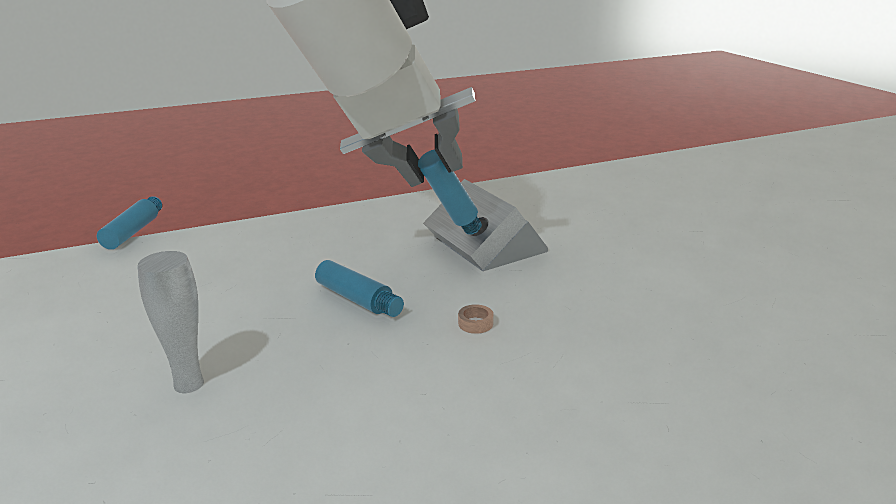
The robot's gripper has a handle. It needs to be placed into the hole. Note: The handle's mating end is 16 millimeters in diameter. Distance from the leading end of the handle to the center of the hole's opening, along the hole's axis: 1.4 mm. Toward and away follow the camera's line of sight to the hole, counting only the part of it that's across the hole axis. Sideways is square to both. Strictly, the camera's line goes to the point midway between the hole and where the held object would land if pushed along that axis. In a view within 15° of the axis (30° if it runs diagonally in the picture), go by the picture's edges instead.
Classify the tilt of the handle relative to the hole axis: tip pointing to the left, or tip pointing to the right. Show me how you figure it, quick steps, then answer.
Tip at (473, 227)
50 mm back along its center line: (447, 186)
If it were straight, that would be at (441, 189)
The difference has a component of 6.6 px to the right
At about 1.29 px/mm, that's 6.6 / 1.29 = 5.1 mm
Its rear end leans asin(5.1 / 50) = 6° that way, so its tip points to the left
Final answer: Left

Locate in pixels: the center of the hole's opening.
(478, 226)

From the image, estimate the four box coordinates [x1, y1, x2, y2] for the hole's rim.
[469, 218, 487, 235]

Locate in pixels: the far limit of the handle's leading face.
(469, 223)

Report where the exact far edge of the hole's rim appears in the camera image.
(474, 221)

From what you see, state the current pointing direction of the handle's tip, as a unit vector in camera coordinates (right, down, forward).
[0.42, 0.61, 0.67]

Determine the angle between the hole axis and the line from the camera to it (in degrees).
50°

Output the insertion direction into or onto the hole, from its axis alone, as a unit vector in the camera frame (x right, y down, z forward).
[0.52, 0.57, 0.64]

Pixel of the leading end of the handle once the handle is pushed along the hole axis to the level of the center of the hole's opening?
(473, 228)
